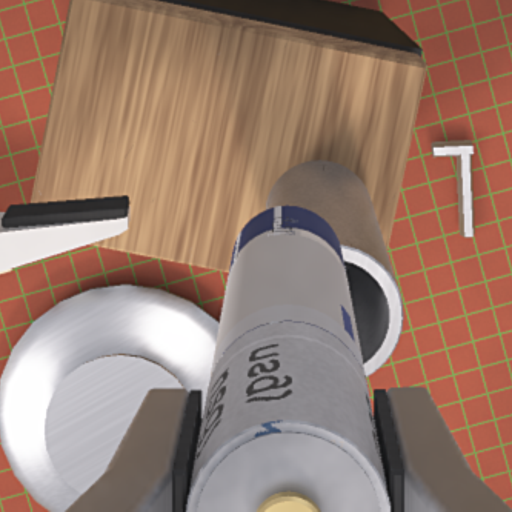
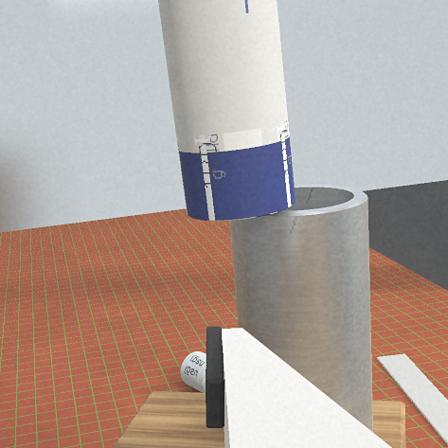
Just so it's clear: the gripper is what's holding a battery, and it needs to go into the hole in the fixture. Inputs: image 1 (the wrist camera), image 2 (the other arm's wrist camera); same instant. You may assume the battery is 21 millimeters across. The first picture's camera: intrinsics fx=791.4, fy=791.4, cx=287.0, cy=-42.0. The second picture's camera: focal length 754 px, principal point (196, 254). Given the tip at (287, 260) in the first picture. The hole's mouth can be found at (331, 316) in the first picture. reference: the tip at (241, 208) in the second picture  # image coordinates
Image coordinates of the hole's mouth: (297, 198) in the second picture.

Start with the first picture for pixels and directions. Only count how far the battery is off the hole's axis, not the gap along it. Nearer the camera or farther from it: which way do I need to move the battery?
Farther from it.
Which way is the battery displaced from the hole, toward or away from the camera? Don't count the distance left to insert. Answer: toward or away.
toward
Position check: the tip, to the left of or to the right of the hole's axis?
Left
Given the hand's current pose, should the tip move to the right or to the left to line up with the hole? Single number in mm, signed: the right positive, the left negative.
7.6
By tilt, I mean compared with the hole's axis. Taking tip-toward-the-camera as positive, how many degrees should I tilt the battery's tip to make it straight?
3 degrees
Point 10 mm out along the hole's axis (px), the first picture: (334, 344)
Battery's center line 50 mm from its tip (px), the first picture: (288, 411)
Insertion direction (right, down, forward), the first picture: [0.00, -0.05, 1.00]
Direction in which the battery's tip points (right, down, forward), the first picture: [0.00, 0.00, 1.00]
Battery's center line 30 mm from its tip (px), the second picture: (222, 47)
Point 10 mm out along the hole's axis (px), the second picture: (294, 148)
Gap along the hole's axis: 0.6 mm
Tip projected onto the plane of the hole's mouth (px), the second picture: (241, 211)
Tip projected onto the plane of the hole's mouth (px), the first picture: (287, 258)
